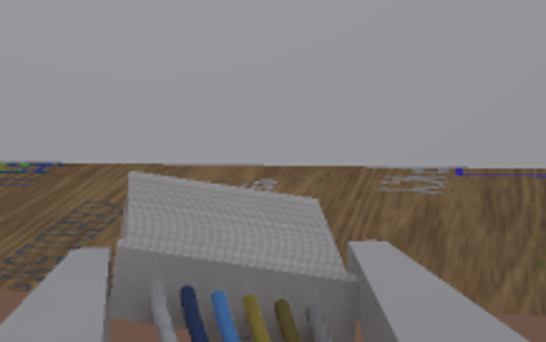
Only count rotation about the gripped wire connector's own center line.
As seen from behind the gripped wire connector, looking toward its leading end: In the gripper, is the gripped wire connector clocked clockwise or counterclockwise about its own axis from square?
clockwise
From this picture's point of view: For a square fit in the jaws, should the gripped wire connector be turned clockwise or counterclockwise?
counterclockwise
